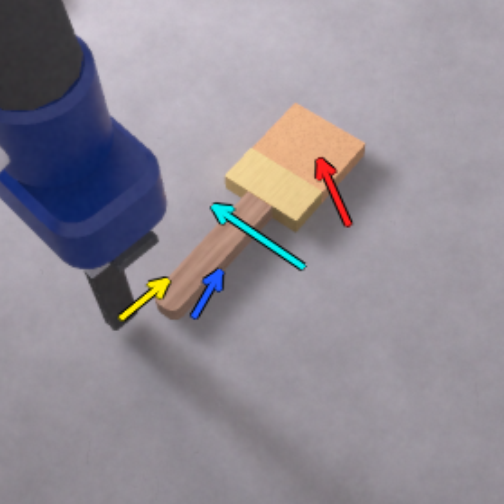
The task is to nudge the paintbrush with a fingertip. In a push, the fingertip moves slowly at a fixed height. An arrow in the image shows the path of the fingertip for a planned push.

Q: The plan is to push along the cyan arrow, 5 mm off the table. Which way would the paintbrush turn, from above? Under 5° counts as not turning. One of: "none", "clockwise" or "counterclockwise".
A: clockwise
